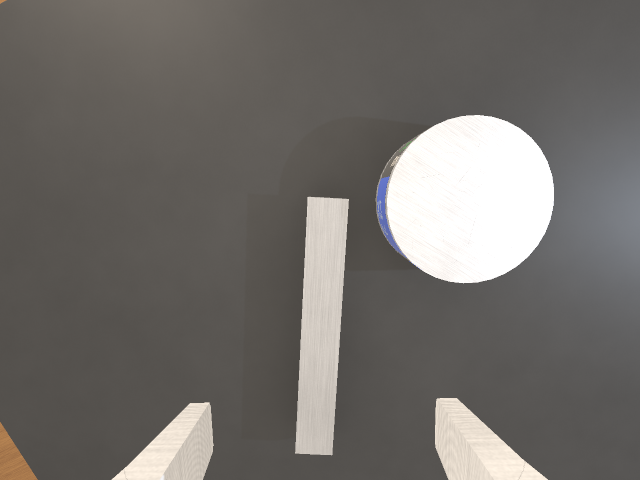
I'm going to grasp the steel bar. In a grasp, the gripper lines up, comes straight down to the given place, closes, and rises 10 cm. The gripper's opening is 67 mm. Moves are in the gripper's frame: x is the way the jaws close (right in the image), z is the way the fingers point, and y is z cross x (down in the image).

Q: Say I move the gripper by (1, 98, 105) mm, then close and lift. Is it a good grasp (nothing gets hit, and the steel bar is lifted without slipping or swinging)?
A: No.
